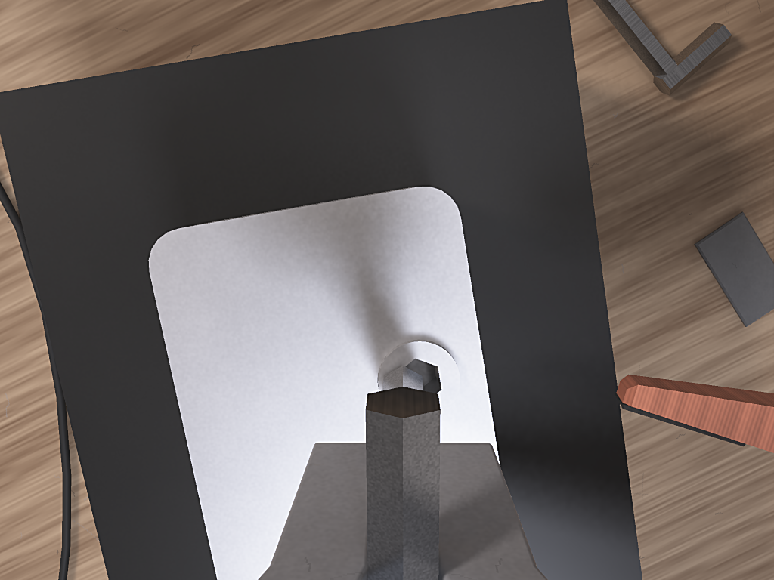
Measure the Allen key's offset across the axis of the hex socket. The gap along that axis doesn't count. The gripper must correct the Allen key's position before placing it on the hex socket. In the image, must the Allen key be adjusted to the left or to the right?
To the right
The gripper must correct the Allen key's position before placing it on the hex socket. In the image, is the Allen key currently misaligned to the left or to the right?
To the left
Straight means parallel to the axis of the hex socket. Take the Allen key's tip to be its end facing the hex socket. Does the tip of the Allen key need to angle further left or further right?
Further left
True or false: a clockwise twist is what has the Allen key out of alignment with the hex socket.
True
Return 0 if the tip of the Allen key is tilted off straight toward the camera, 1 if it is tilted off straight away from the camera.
0
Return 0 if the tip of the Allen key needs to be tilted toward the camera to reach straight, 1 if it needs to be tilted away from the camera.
1
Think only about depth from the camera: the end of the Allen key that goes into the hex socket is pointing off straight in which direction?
Toward the camera
